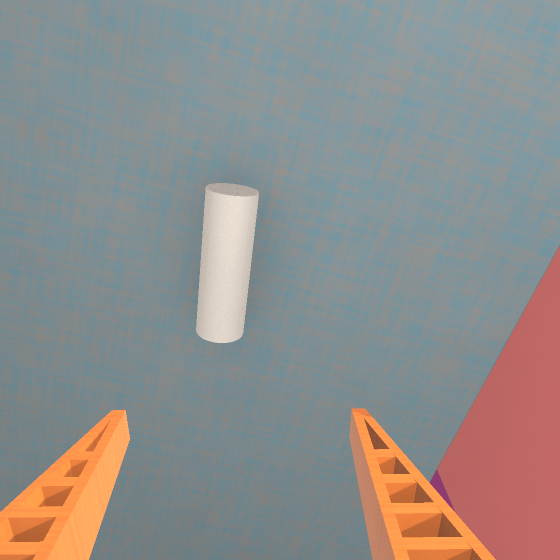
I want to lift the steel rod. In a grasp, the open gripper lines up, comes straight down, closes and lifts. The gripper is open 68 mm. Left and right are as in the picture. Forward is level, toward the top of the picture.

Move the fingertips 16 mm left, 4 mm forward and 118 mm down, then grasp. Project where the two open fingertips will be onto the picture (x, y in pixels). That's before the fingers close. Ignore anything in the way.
(158, 269) and (286, 269)

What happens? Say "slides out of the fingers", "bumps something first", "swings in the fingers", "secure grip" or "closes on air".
slides out of the fingers

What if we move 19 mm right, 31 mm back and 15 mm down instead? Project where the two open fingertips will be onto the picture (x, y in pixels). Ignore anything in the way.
(202, 464) and (390, 463)

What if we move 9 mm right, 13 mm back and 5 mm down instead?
(165, 445) and (374, 443)

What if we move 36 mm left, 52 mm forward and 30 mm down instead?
(19, 232) and (233, 232)

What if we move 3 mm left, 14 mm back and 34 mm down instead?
(149, 393) and (327, 392)

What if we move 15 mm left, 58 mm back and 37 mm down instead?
(135, 474) and (295, 472)

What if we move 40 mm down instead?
(157, 354) and (334, 353)

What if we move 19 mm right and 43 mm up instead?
(159, 554) and (464, 550)
